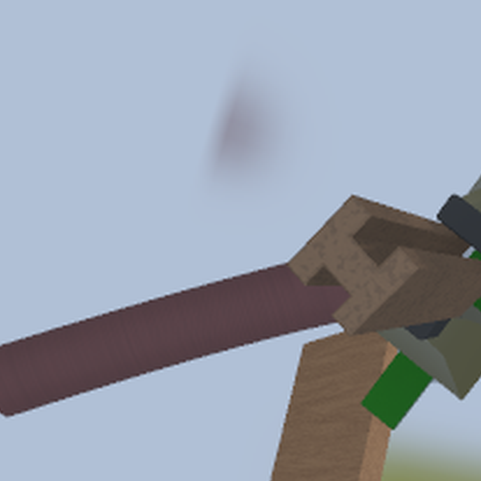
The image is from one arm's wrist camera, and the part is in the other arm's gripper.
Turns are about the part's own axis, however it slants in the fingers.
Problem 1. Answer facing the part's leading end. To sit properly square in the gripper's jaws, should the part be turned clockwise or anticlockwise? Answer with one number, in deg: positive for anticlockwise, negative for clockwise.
10

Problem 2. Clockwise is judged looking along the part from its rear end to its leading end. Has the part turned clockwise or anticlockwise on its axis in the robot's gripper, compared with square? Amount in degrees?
Anticlockwise, 10°

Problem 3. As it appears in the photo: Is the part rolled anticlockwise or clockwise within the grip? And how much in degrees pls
Clockwise, 10°
